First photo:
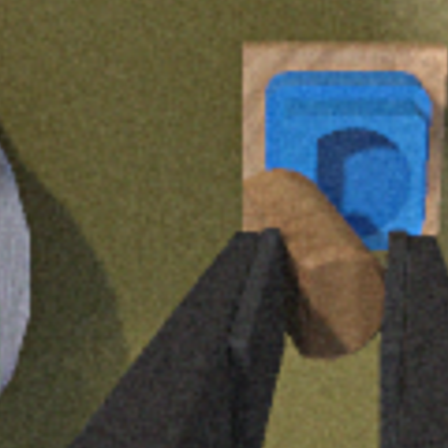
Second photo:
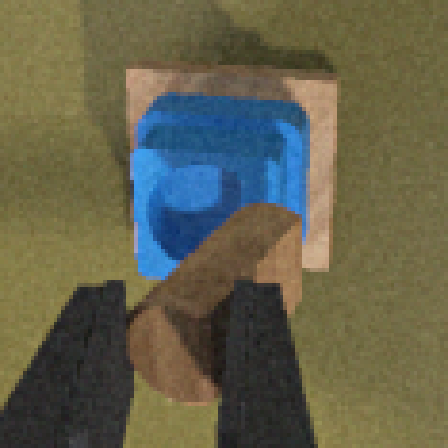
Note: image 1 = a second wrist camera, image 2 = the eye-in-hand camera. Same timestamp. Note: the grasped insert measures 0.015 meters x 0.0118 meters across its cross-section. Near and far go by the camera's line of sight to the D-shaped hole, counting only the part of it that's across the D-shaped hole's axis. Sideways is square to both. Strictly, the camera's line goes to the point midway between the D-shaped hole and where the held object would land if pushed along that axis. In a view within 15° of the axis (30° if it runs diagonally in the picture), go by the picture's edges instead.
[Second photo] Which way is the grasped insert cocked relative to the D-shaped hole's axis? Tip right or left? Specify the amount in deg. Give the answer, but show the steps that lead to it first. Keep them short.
Tip at [276, 250]
20 mm back along its center line: [210, 319]
If it were straight, that would be at [246, 326]
The difference has a component of 36.5 px left
At about 8.22 px/mm, that's 36.5 / 8.22 = 4.4 mm
Its back end leans asin(4.4 / 20) = 13° that way, so its tip points right
Final answer: 13 degrees right

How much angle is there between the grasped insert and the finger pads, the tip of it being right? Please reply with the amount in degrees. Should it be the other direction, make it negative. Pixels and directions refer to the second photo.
22

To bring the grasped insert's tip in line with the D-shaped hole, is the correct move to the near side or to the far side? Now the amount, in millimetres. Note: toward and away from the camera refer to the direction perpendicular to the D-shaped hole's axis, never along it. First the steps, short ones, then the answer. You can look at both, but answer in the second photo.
The second photo: tip at [276, 250], D-shaped hole at [204, 219]
The first photo: tip at [271, 216], D-shaped hole at [352, 184]
Let g be the gap along the axis, d the offset away from the second photo's camera, and s the offset to the right in the second photo
s ≈ 10.8 mm
In the second photo it looks -0.7 mm out along the axis: 0.5 g + 0.87 d - 0.05 s = -0.7
In the first photo it looks 1.6 mm out along the axis: 0.37 g - 0.76 d - 0.54 s = 1.6
Solving: g = 9.0 mm, d = -5.4 mm
Final answer: 5.4 mm to the far side

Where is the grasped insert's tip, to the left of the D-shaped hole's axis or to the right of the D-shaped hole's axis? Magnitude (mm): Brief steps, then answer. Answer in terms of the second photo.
Tip at [276, 250], D-shaped hole at [204, 219]
Gap along the axis ≈ 9.2 mm
Pushed straight in, it lands at [287, 219]
Its miss has a component of 75.9 px right
Scale that way ≈ 7.05 px/mm
Offset = 75.9 / 7.05 = 10.8 mm
Final answer: 10.8 mm right
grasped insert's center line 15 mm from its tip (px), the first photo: [302, 260]
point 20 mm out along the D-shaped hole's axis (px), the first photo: [366, 238]
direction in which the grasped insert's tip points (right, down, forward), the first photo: [-0.39, -0.45, 0.80]
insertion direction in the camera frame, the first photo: [-0.16, -0.46, 0.87]
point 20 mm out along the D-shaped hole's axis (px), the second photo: [169, 288]
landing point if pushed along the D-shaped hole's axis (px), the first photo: [270, 192]
